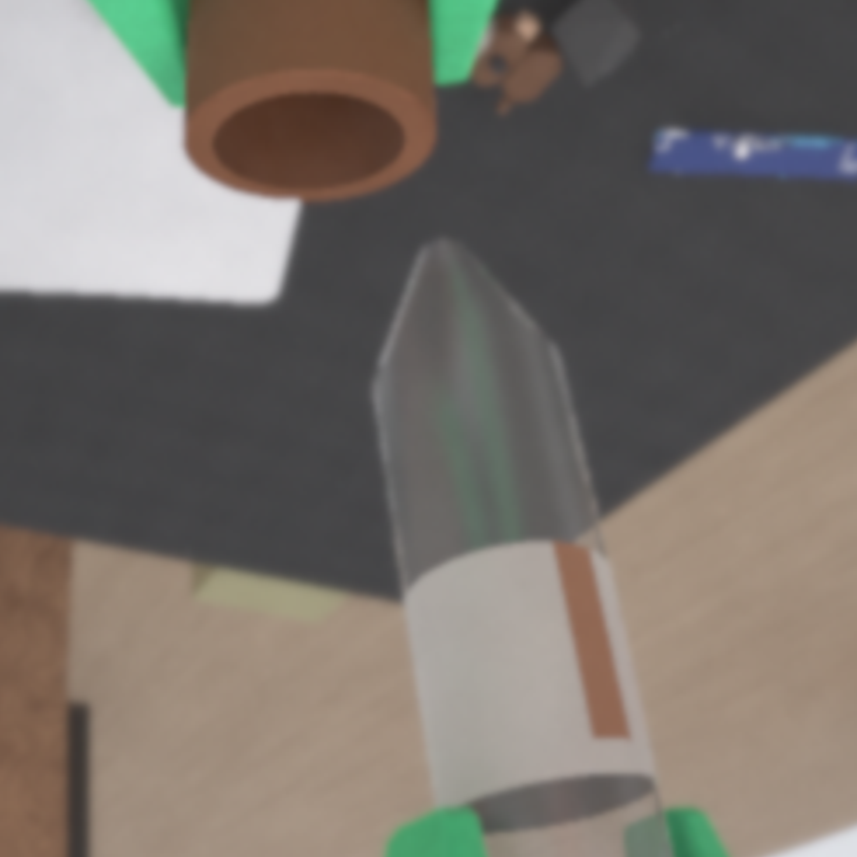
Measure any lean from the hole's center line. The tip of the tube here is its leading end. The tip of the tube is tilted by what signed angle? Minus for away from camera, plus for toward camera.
-16°
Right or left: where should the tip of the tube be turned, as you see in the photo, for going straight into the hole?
right
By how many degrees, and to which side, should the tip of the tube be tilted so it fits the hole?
5° to the right
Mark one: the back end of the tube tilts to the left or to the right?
right
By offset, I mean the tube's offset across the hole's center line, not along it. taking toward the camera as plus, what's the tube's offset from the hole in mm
-10 mm
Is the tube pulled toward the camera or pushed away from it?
pushed
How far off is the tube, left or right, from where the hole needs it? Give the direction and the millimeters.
13 mm right
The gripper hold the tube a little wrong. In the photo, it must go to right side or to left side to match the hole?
Left side
